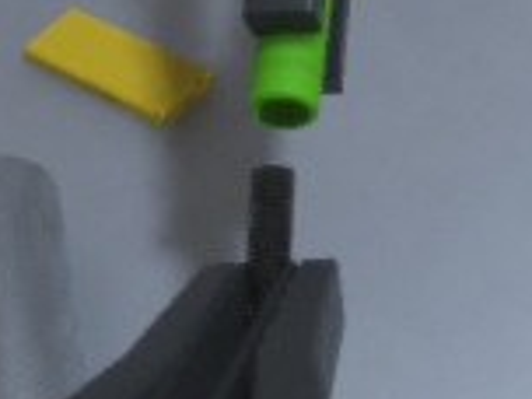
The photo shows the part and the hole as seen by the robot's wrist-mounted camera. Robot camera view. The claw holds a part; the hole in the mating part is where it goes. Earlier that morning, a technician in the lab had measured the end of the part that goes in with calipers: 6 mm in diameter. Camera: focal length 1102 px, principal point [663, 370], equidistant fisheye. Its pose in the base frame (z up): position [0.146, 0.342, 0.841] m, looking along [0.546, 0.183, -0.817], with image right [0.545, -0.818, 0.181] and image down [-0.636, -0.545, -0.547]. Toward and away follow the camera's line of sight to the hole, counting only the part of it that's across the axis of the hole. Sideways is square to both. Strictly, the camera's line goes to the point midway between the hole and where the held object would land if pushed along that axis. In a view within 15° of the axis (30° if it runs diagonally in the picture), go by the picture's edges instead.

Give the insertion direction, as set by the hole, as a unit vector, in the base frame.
[0.74, 0.62, 0.27]
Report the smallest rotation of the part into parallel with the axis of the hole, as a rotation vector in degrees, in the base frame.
[-4, 5, -1]
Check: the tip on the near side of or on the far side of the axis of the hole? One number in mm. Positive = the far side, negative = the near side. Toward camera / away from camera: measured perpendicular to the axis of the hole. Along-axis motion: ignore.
-0.1
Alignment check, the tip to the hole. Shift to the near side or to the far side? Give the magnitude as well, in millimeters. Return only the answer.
0.1 mm to the far side
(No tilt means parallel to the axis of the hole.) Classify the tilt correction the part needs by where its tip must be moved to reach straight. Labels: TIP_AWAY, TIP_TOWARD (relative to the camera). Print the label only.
TIP_AWAY
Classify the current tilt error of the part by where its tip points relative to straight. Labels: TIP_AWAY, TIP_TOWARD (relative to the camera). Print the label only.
TIP_TOWARD
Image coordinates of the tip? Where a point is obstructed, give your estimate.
[273, 170]
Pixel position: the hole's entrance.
[282, 113]
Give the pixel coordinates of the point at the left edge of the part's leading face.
[251, 169]
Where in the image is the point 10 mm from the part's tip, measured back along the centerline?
[269, 246]
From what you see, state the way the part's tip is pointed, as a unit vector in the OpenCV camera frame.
[-0.05, -0.98, 0.19]
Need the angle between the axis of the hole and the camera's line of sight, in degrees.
60
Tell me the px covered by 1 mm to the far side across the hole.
3.9
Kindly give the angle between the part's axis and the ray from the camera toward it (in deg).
68
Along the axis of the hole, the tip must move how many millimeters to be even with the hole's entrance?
8.5 mm
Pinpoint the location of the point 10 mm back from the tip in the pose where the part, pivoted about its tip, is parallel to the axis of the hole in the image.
[266, 243]
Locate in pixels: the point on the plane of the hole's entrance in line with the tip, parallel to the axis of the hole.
[279, 112]
